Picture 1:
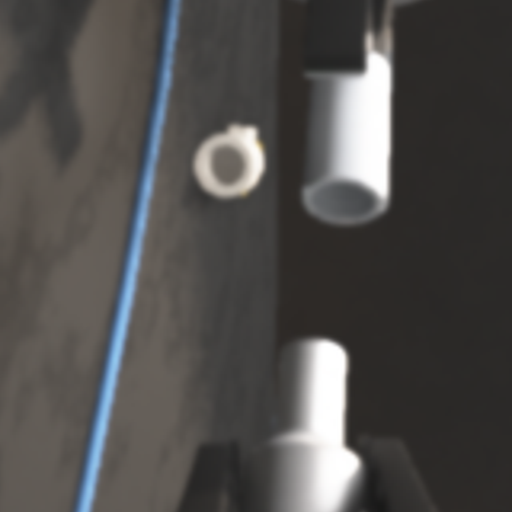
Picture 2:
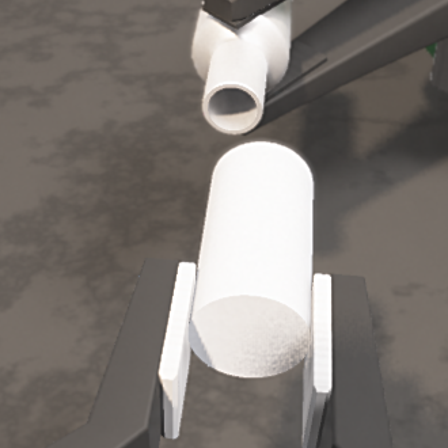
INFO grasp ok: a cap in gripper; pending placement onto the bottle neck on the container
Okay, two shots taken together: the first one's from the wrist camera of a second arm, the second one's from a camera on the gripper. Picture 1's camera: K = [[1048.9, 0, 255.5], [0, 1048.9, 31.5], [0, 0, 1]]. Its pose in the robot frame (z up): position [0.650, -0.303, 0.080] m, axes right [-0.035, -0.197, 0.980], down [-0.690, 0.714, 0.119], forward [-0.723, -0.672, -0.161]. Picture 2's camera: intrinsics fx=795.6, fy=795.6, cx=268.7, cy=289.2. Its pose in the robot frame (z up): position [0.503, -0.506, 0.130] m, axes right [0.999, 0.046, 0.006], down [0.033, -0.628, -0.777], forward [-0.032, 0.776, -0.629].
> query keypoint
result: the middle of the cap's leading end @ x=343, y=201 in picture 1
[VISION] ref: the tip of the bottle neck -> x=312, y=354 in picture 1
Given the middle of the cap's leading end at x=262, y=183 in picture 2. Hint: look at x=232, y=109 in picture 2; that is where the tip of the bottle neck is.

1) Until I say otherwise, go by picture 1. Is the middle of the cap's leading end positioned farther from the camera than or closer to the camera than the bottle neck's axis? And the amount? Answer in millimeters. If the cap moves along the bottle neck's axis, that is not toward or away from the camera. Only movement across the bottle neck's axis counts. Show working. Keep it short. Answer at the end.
Picture 1: leading end at x=343, y=201, bottle neck at x=312, y=354
Picture 2: leading end at x=262, y=183, bottle neck at x=232, y=109
Let g be the gap along the axis, d the offset away from picture 1's camera, and s the offset to the right in picture 1
s ≈ 3.8 mm
In picture 1 it looks 25.9 mm out along the axis: 0.9 g - 0.45 d + 0.01 s = 25.9
In picture 2 it looks 5.8 mm across the axis (right is positive): -0.99 d - 0.17 s = 5.8
Solving: g = 25.5 mm, d = -6.5 mm
Final answer: 6.5 mm closer
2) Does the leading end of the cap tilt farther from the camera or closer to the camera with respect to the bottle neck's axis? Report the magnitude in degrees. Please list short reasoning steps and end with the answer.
Leading end at x=343, y=201
20 mm back along its center line: x=348, y=112
If it were straight, that would be at x=348, y=112
The difference has a component of 0.0 px farther from the camera
At about 3.4 px/mm, that's 0.0 / 3.4 = 0.0 mm
Its back end leans asin(0.0 / 20) = 0° that way
Final answer: 0 degrees
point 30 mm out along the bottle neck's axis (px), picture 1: x=322, y=200
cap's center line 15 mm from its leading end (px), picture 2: x=256, y=253
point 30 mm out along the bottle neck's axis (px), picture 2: x=215, y=222
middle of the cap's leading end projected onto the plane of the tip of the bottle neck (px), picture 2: x=270, y=90
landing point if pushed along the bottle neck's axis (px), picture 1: x=336, y=337
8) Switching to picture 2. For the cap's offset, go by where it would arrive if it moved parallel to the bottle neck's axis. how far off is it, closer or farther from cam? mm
closer, 4.6 mm
